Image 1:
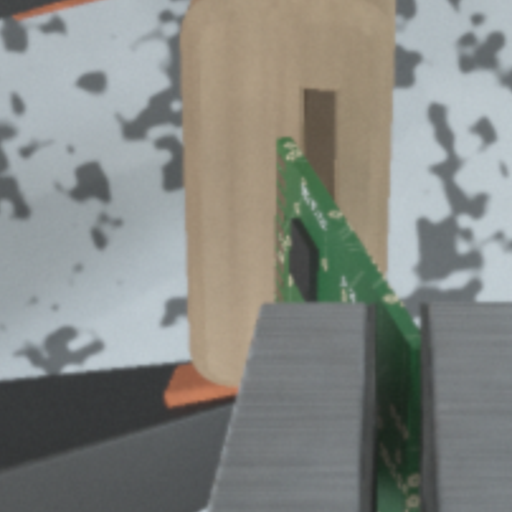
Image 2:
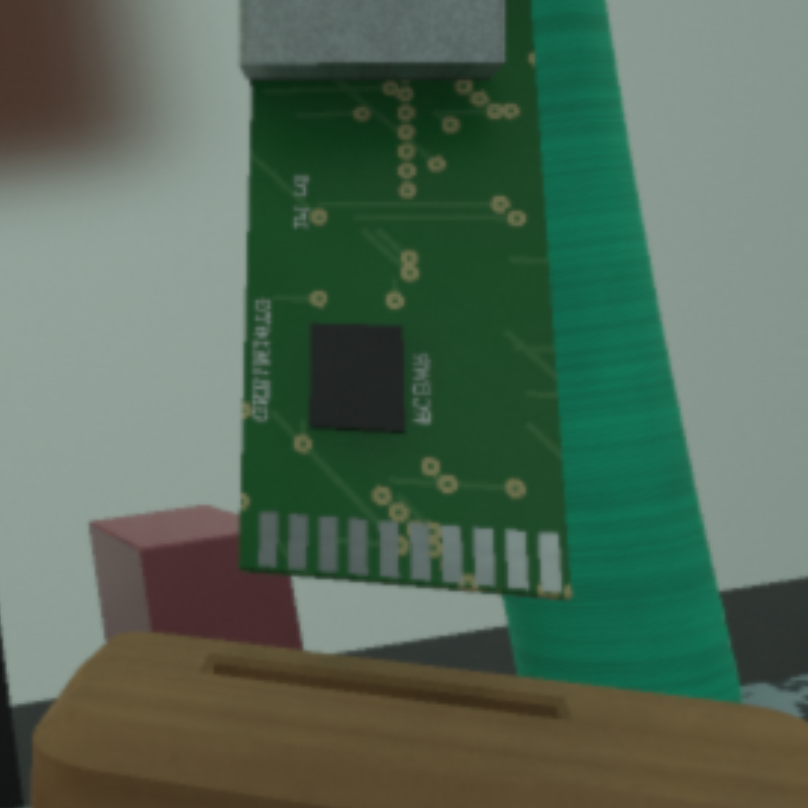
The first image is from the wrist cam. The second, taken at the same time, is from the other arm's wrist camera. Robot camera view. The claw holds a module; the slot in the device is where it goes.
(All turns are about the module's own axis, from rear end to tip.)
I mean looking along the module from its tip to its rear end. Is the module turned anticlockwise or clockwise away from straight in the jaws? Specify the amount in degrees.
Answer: 3° anticlockwise

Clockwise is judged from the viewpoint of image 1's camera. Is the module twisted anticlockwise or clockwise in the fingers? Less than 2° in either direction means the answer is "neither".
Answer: clockwise

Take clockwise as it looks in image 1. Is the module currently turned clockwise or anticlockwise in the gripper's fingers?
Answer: clockwise

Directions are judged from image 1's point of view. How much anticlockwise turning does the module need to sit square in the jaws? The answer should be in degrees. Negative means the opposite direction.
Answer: +3

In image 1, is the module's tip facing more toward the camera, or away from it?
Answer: away
